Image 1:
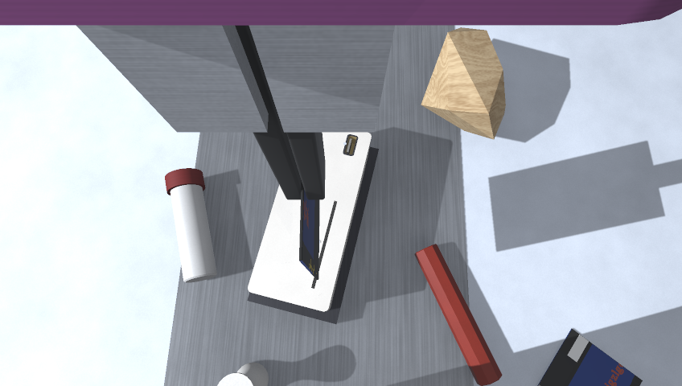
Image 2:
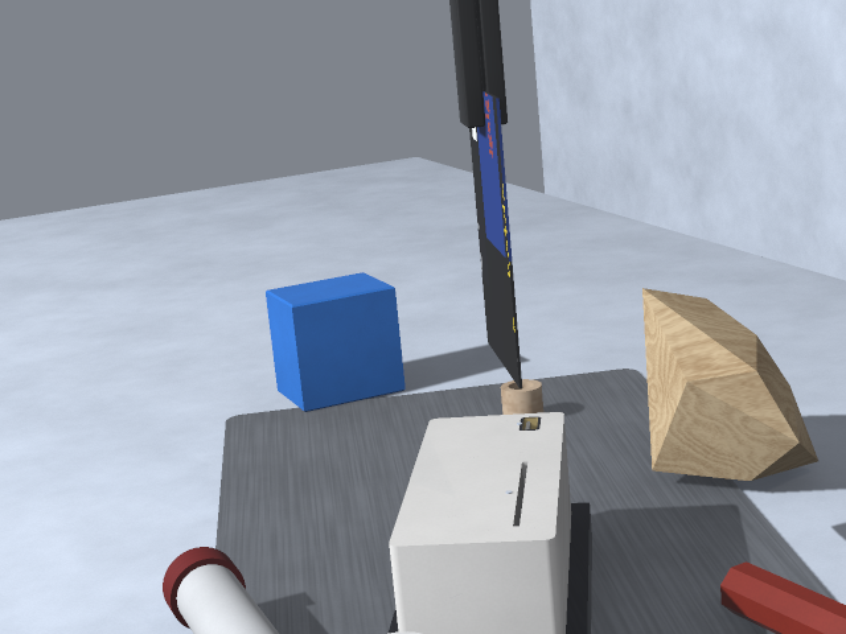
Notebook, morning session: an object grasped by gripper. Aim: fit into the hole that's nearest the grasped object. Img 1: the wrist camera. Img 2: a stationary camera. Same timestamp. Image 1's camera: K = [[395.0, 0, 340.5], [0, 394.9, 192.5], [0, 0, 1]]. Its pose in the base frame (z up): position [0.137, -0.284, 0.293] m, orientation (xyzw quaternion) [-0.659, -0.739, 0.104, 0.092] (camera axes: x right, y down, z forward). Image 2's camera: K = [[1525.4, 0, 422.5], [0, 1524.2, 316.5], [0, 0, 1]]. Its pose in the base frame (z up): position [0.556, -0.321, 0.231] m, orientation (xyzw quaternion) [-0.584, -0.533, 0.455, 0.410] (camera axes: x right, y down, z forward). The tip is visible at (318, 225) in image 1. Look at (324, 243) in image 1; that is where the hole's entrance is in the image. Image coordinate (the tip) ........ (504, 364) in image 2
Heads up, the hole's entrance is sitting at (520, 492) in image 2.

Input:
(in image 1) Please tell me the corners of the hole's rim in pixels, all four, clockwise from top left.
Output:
(334, 201), (337, 201), (314, 288), (311, 287)
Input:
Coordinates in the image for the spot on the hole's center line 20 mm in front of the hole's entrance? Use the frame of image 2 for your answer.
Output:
(515, 432)
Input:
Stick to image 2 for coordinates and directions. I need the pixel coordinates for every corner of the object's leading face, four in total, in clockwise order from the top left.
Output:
(488, 344), (491, 343), (521, 387), (518, 388)
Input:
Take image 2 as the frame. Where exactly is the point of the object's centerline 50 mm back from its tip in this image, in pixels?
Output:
(491, 207)
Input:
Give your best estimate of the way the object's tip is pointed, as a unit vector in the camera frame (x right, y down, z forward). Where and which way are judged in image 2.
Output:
[0.09, 0.96, 0.25]
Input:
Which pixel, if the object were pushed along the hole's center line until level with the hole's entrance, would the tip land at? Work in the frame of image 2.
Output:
(514, 490)
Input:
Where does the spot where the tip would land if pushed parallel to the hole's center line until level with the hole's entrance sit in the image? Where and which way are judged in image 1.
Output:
(322, 239)
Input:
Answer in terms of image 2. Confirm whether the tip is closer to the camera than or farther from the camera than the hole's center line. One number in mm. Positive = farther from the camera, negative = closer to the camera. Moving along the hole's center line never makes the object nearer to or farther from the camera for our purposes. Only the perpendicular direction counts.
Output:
2.3
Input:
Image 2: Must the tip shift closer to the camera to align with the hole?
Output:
Yes
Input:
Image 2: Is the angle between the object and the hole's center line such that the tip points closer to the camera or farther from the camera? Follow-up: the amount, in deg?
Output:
0 deg
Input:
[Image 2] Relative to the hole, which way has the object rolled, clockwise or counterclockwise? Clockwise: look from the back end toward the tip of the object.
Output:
Counterclockwise
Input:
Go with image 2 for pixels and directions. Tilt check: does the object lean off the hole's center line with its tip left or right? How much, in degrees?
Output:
0 deg
